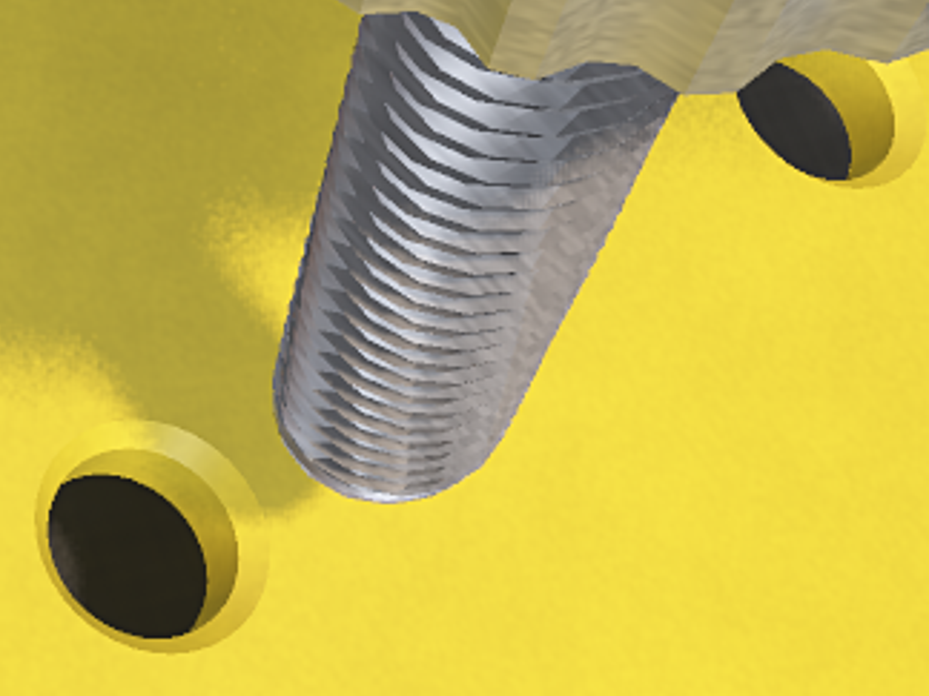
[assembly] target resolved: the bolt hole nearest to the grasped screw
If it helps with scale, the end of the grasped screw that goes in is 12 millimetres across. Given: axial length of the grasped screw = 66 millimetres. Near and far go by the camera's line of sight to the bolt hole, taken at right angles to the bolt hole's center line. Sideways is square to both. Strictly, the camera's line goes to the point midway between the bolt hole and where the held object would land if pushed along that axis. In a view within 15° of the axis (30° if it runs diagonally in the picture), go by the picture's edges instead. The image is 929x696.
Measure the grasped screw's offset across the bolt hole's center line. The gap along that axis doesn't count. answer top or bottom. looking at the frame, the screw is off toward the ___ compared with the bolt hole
bottom
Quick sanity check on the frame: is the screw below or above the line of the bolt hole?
Below
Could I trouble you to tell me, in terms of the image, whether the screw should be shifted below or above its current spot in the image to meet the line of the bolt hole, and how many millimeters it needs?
Above, 2.2 mm
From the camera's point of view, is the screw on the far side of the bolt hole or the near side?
The far side
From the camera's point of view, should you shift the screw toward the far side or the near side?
The near side
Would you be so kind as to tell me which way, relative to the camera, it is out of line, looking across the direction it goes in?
Away from the camera
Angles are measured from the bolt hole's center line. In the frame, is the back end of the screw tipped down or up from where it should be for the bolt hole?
up
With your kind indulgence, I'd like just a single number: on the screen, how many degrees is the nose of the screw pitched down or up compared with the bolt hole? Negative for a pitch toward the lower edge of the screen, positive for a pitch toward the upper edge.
-12.5°
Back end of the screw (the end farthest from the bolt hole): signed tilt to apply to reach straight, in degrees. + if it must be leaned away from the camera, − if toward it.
18.7°
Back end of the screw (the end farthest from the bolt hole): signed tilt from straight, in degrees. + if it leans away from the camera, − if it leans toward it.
-18.7°
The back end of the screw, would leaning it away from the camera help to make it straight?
Yes
